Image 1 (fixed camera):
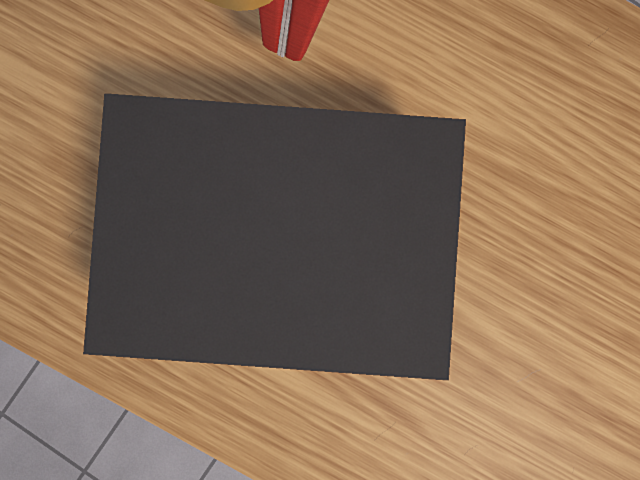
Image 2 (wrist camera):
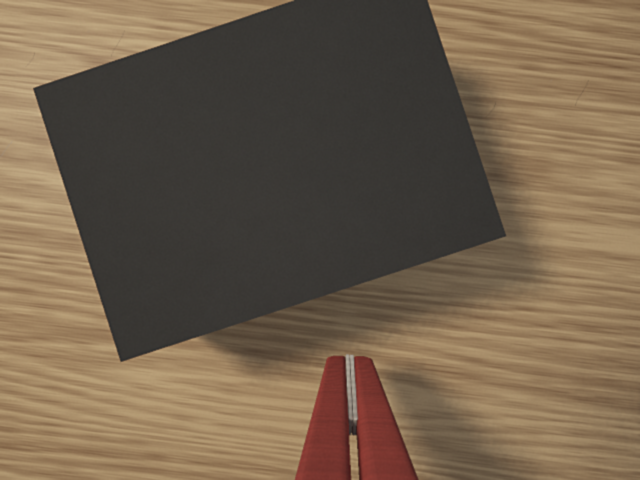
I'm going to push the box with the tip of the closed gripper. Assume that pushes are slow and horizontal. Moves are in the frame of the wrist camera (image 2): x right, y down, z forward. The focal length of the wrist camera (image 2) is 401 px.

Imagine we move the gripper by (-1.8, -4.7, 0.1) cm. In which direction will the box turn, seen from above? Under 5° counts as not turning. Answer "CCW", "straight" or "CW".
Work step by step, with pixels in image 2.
The push goes from (349, 362) to (302, 238).
In image 2, it goes mostly up.
The center of mass is at (277, 175).
The push's line passes through the center of mass.
Pushing up, through the center of mass, slides it with almost no turn.
Answer: straight

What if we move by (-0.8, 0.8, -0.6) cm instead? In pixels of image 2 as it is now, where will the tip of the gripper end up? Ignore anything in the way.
(328, 389)

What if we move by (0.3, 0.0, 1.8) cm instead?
(354, 349)
